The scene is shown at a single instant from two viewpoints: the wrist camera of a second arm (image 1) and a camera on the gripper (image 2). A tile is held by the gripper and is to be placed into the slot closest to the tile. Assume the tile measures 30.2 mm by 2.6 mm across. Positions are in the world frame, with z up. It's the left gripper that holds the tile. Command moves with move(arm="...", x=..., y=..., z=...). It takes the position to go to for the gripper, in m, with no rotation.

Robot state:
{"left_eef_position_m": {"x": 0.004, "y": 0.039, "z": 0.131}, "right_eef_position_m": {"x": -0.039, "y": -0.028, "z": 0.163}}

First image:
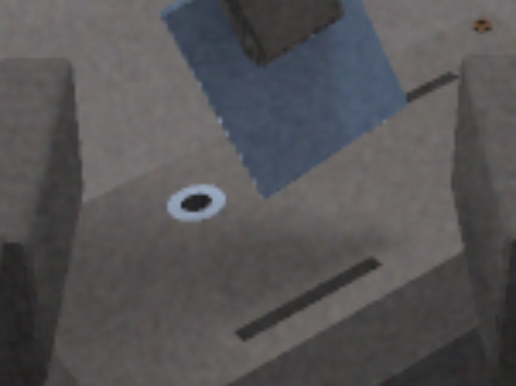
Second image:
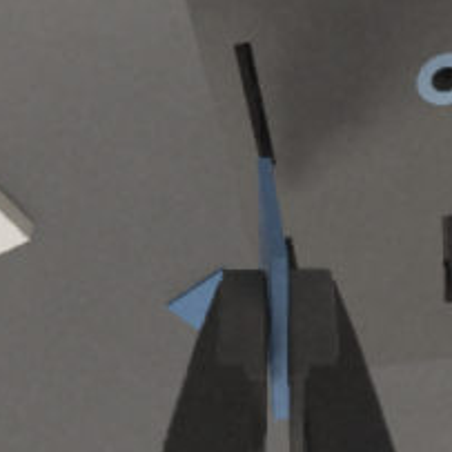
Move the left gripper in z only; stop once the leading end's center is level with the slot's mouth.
move(arm="left", x=0.004, y=0.039, z=0.103)
